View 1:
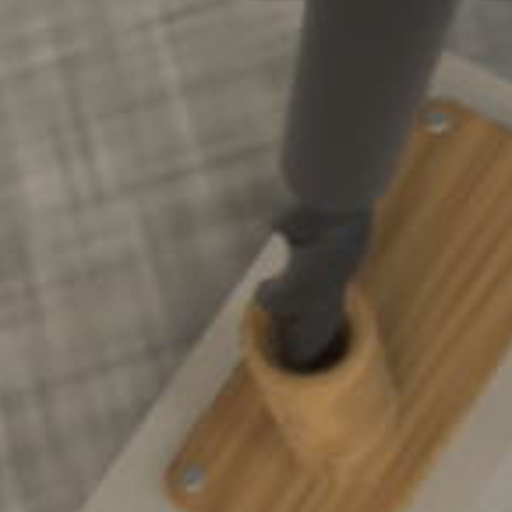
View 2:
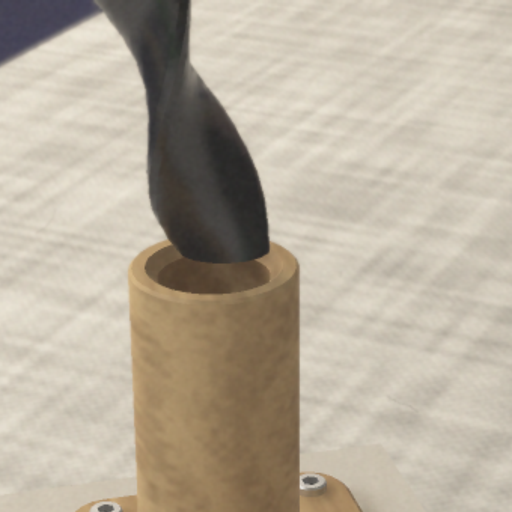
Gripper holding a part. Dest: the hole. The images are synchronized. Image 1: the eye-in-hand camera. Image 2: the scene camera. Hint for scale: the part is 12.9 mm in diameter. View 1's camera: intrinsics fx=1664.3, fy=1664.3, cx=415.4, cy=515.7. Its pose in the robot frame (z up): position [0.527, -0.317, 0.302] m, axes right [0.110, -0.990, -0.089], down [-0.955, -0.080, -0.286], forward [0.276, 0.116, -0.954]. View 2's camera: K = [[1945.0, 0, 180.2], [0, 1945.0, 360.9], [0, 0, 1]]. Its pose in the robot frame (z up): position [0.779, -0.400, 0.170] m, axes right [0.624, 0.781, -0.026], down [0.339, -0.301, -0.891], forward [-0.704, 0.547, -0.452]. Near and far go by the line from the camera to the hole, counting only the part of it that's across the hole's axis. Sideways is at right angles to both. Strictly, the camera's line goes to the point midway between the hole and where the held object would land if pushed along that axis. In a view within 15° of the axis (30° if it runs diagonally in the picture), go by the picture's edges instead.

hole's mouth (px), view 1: (306, 327)
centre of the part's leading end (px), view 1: (292, 324)
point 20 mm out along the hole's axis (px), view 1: (283, 269)
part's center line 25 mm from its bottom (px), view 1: (306, 274)
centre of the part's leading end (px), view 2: (223, 249)
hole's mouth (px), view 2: (213, 265)
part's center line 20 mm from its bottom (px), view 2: (174, 97)
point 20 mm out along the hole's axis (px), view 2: (210, 101)
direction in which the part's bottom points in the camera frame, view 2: [0.28, 0.82, 0.49]
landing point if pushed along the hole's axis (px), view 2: (223, 260)
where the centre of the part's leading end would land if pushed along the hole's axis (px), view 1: (294, 328)
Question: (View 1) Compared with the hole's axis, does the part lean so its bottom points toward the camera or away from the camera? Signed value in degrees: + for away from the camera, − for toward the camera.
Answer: 12
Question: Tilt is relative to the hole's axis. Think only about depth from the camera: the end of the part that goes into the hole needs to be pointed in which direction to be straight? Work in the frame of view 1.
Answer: Toward the camera
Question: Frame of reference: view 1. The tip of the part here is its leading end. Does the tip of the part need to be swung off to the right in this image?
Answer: Yes.
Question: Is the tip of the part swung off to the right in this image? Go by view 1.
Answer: No.
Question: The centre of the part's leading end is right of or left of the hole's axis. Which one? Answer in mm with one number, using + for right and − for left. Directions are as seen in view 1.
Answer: -1.7
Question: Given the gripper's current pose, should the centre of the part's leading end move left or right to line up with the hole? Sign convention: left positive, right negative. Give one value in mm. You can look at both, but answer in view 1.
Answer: -1.7
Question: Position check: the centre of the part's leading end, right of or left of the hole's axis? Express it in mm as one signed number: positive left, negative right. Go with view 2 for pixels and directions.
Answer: -1.2
